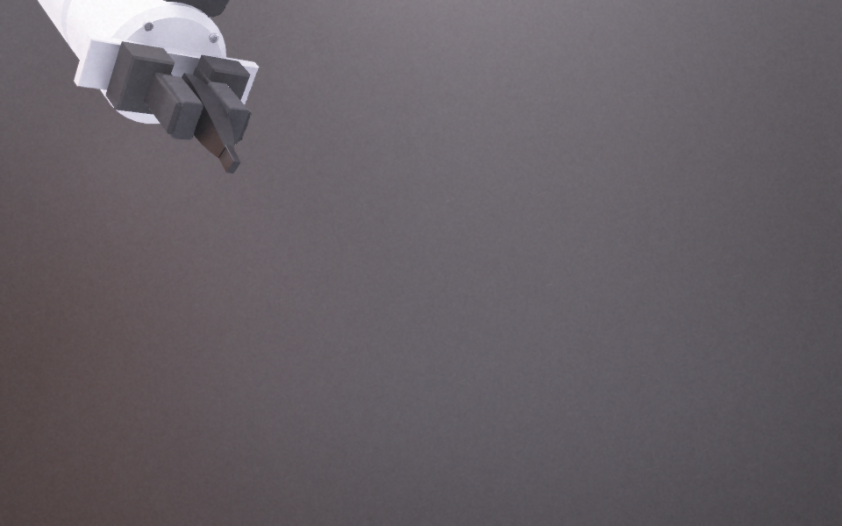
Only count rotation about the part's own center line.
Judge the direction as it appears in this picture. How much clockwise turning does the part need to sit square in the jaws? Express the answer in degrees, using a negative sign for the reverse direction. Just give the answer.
-7
